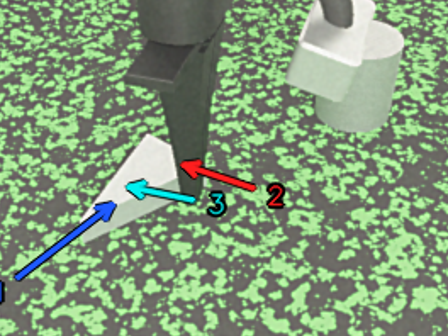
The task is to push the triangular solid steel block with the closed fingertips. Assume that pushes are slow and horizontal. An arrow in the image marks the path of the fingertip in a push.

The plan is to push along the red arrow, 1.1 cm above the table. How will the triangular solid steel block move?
It slides, and turns counterclockwise by about 15° (seen from above).
